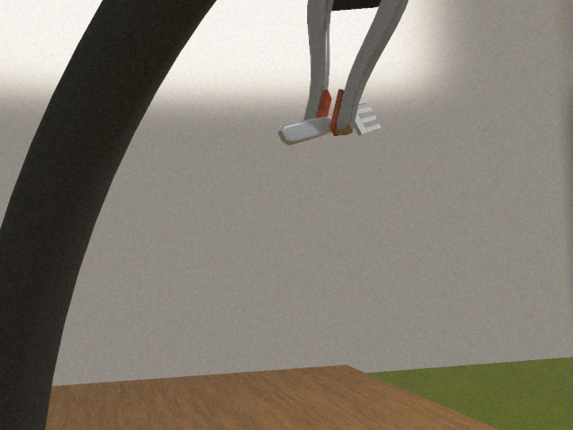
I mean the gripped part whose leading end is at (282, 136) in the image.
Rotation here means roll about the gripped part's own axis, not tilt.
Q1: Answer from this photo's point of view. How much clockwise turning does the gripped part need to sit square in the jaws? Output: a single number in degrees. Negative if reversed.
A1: 27.8
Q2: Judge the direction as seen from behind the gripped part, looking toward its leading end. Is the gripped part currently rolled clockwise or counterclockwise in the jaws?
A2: clockwise
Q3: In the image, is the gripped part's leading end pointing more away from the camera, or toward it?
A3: toward
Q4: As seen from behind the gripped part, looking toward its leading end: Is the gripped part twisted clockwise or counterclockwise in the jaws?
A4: clockwise
